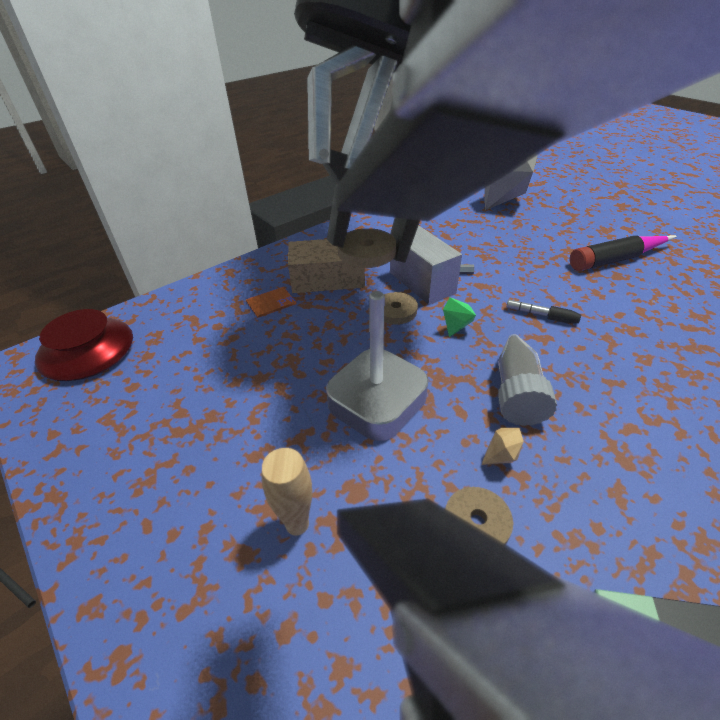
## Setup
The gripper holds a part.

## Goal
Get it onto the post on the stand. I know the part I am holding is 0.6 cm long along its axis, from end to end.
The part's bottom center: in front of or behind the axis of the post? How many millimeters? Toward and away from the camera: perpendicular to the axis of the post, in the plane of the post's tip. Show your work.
Bottom at (366, 252), post at (376, 294)
Gap along the axis ≈ 2.1 mm
Pushed straight on, it lands at (366, 255)
Its miss has a component of 38.3 px away from the viewer
Scale that way ≈ 1.07 px/mm
Offset = 38.3 / 1.07 = 35.8 mm
Answer: behind, 35.8 mm
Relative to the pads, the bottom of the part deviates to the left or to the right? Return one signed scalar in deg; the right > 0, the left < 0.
+19
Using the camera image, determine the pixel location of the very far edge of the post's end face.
(376, 290)
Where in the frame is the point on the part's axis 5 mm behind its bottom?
(366, 244)
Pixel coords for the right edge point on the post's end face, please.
(382, 294)
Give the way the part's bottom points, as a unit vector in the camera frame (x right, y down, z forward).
[0.02, 0.72, 0.69]
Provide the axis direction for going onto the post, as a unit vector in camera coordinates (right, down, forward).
[0.02, 0.72, 0.69]
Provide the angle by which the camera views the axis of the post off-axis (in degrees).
54°
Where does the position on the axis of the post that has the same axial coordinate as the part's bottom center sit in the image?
(376, 290)
